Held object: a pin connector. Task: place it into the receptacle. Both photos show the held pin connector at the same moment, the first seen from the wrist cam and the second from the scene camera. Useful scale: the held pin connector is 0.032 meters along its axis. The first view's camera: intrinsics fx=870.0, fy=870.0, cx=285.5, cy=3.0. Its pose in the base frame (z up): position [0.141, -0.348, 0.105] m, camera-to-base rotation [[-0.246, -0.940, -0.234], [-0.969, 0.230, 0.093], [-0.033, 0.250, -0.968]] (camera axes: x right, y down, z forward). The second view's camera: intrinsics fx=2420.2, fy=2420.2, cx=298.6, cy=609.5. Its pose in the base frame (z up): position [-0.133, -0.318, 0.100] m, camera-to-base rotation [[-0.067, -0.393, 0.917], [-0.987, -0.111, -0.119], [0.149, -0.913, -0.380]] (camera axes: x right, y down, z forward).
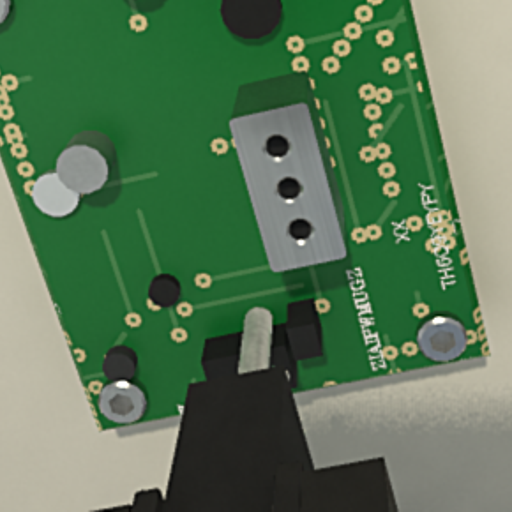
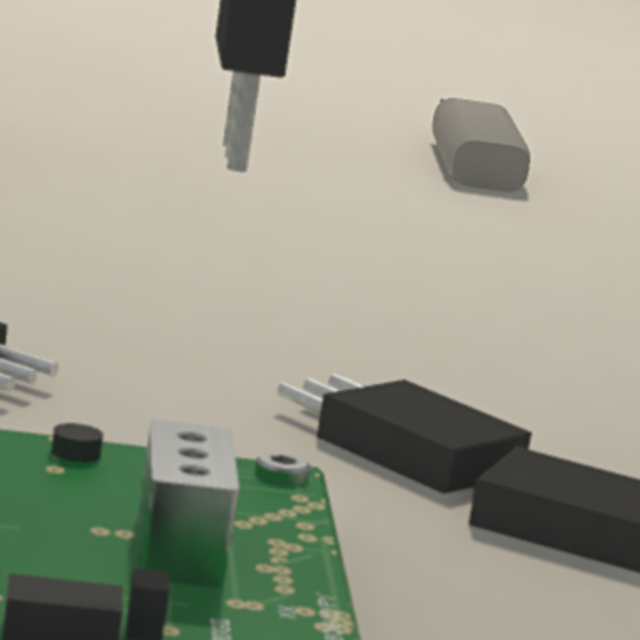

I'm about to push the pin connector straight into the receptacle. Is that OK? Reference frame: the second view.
Yes. It's lined up and straight, so guide it straight in.
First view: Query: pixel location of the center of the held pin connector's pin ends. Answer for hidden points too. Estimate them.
[276, 377]
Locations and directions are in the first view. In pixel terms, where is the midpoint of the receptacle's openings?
[288, 189]
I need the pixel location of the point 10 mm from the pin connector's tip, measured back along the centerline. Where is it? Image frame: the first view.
[269, 483]
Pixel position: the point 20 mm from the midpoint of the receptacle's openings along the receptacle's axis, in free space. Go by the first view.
[281, 296]
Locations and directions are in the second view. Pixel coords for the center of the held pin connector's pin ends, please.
[234, 157]
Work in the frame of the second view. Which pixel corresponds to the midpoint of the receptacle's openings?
[193, 453]
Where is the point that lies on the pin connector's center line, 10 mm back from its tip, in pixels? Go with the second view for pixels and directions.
[249, 54]
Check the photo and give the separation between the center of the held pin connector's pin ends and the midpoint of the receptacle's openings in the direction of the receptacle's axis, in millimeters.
30.6
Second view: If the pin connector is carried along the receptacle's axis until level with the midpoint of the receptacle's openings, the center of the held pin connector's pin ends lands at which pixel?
[193, 453]
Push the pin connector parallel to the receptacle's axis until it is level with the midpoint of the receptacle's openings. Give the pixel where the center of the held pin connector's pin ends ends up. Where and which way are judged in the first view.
[288, 189]
